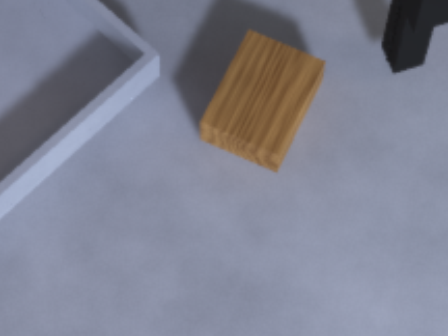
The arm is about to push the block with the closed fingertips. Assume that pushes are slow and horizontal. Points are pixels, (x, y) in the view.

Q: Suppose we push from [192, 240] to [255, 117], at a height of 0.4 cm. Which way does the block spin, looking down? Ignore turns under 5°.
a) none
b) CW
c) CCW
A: a
